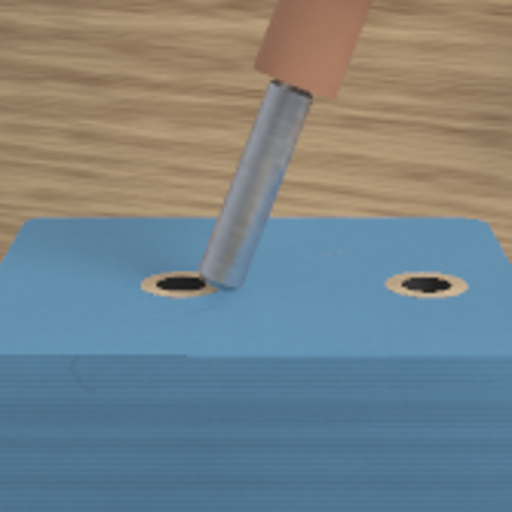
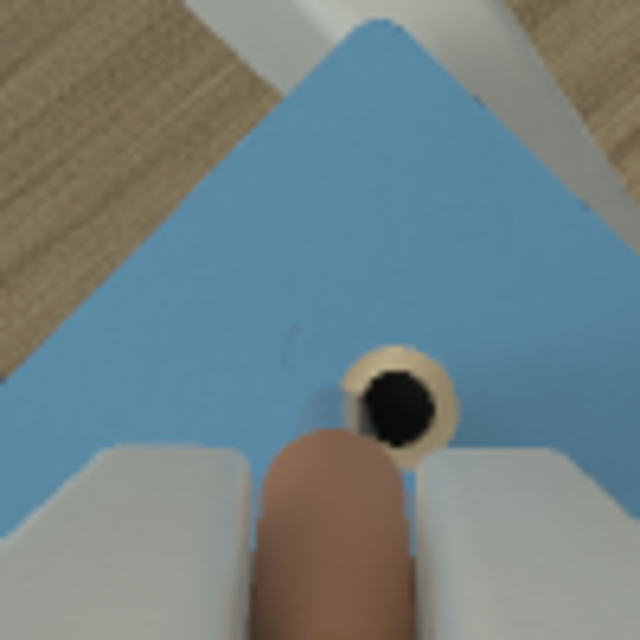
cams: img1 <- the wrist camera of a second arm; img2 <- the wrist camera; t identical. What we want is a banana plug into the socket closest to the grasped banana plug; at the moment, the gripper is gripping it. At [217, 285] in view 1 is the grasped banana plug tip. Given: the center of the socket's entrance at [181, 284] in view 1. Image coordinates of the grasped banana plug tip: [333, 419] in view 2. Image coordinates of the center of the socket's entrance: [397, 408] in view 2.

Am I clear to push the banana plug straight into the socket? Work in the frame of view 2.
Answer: Not yet. Tilt the banana plug's rear end 9° right and 19° toward the top of the picture, pivoting on its tip. Shift the banana plug 4 mm right and 1 mm toward the top of the picture. Then guide it straight in.
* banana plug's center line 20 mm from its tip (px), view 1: [302, 60]
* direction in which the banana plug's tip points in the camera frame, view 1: [-0.35, 0.93, 0.09]
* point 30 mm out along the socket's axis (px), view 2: [515, 335]
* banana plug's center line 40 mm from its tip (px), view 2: [331, 630]
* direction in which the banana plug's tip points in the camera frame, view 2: [-0.01, -0.05, 1.00]
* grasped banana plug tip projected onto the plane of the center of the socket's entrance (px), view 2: [331, 420]
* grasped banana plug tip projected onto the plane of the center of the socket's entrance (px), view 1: [217, 292]
